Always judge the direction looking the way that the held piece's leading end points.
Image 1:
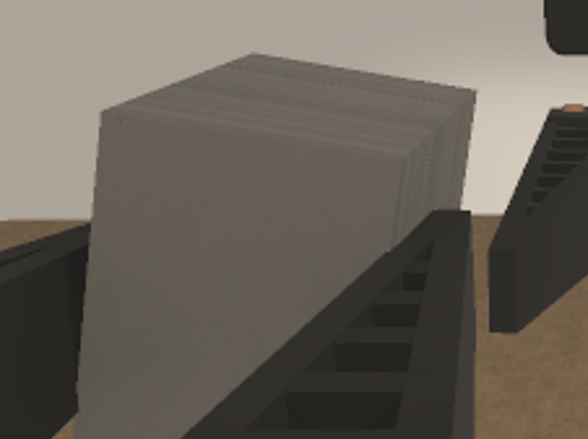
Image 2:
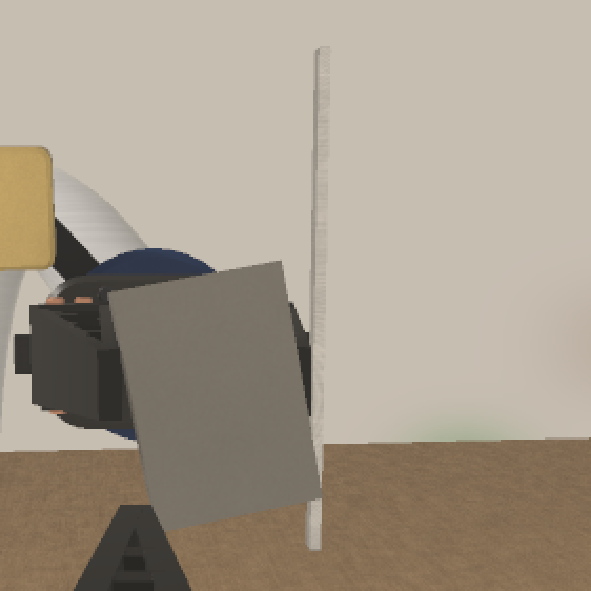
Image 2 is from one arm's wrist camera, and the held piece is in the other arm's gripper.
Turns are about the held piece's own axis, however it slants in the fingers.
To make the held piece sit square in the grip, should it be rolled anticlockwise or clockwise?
Anticlockwise
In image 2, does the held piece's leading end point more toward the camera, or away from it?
Toward
